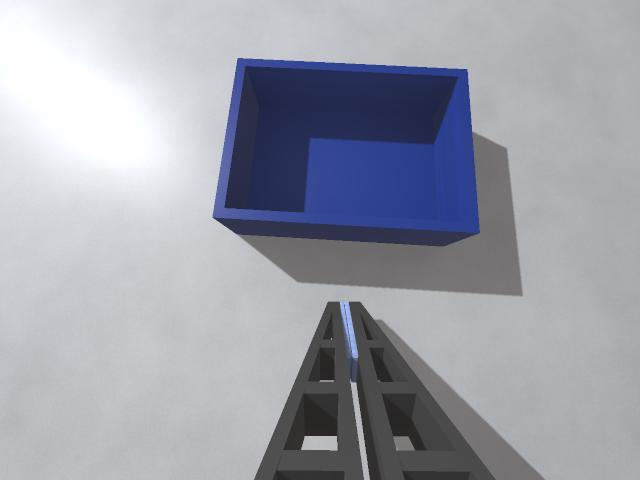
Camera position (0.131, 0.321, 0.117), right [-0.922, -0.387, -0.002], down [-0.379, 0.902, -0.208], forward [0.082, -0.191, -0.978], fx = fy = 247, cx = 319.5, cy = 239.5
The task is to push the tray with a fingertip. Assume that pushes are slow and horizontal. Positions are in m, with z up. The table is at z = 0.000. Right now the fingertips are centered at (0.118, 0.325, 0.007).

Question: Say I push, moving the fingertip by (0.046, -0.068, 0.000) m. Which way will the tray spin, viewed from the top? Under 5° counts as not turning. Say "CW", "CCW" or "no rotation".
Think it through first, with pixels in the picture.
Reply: The push goes from (343, 312) to (308, 144).
In the picture, it goes mostly up.
The center of mass is at (344, 161).
The push's line passes left of the center of mass.
Pushing up, left of the center of mass, turns it clockwise.
Answer: CW

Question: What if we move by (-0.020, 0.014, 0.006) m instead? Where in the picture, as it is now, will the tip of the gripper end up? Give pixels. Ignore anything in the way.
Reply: (379, 367)
